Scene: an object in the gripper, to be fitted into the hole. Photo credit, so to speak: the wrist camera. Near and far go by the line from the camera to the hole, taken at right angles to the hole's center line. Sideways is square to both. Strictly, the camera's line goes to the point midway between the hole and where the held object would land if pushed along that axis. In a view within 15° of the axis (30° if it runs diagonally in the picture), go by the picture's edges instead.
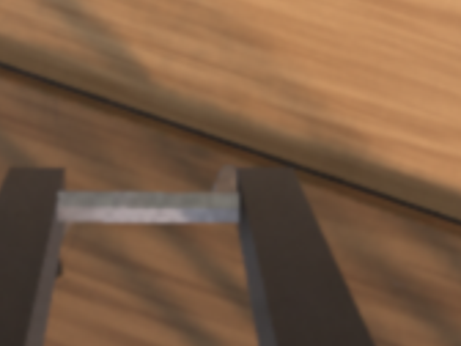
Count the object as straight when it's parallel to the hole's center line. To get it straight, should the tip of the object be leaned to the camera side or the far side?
Lean it 9° to the camera side.
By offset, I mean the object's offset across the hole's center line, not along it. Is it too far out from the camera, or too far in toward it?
Too far in toward the camera, 25 mm.
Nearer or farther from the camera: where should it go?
farther
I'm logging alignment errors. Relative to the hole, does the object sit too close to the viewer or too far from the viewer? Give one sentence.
It sits too close to the viewer.
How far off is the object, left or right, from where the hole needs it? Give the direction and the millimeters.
21 mm right
